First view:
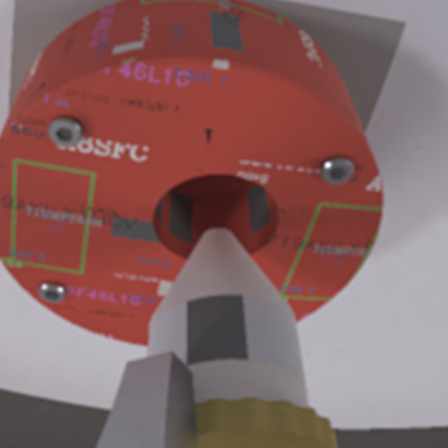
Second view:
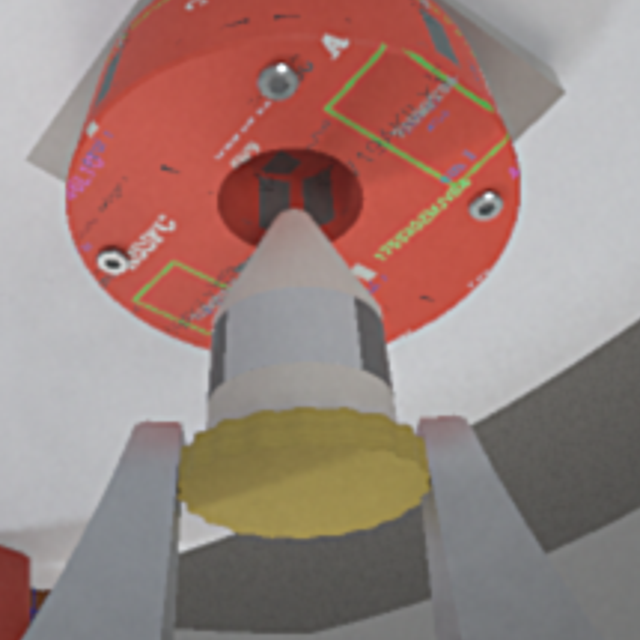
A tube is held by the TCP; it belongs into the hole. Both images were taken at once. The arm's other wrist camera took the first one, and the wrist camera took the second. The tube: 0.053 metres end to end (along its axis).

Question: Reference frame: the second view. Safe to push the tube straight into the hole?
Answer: Yes. It's lined up and straight, so push it straight in.
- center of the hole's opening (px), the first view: (216, 222)
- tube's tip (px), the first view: (217, 239)
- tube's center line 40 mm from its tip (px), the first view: (226, 407)
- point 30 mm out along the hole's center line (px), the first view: (222, 335)
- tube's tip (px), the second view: (293, 222)
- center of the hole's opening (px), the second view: (290, 204)
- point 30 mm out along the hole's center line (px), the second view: (295, 336)
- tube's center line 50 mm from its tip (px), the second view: (303, 480)
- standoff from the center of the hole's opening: 5 mm
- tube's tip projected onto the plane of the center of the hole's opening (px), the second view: (292, 204)
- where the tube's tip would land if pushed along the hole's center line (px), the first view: (216, 223)

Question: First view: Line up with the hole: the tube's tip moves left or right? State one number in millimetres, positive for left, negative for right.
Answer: 0
